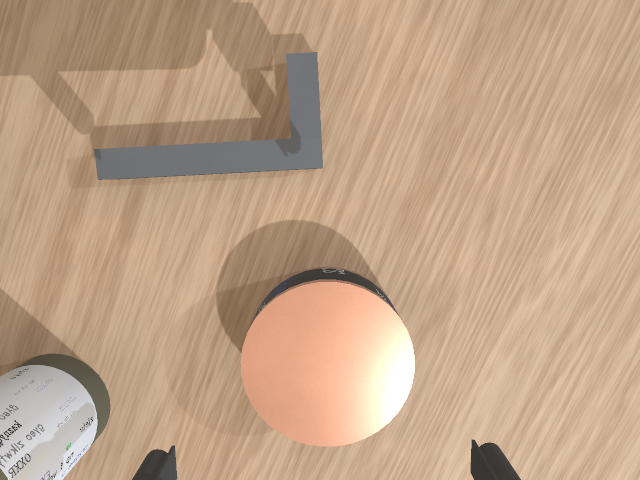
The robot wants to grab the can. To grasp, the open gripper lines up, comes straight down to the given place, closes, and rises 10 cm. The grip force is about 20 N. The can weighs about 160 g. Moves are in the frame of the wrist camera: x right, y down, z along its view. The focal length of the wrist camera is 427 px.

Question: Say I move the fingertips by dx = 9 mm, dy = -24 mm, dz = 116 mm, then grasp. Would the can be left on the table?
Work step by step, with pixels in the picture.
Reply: Open fingertips: (266, 306) and (412, 303)
Their height above the table: 9 mm
Way in: a finger hits the can at (257, 315).
Answer: Yes.
